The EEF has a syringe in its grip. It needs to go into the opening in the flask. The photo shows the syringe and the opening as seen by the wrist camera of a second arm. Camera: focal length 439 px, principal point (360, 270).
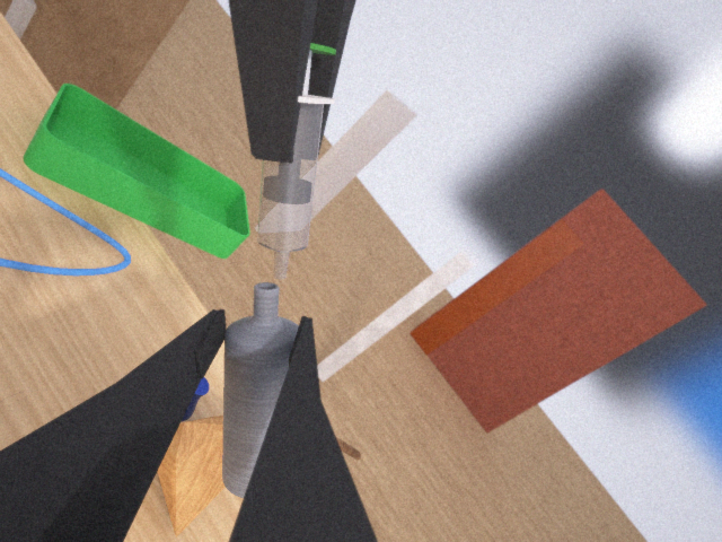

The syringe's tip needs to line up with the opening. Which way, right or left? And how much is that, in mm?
left, 5 mm

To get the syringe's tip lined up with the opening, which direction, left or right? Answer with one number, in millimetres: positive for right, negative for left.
-5

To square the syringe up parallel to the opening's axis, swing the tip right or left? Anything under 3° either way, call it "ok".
ok

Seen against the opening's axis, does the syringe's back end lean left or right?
right

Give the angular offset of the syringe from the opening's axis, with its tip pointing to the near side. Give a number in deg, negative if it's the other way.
-6

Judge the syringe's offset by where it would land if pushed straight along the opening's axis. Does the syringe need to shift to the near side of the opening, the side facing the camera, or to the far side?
near

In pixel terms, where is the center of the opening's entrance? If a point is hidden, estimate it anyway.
(266, 286)

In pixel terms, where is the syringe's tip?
(279, 276)

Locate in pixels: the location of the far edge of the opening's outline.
(267, 283)

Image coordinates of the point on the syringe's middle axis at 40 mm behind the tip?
(288, 174)

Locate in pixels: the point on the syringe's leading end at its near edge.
(279, 279)

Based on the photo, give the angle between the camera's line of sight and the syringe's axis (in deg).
65°

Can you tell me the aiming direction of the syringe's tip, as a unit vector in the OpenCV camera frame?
[-0.15, 0.91, 0.38]

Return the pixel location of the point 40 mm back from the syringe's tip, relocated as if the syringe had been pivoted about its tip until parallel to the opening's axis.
(285, 172)

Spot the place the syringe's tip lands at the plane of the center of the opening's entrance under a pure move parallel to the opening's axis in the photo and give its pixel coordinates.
(279, 282)
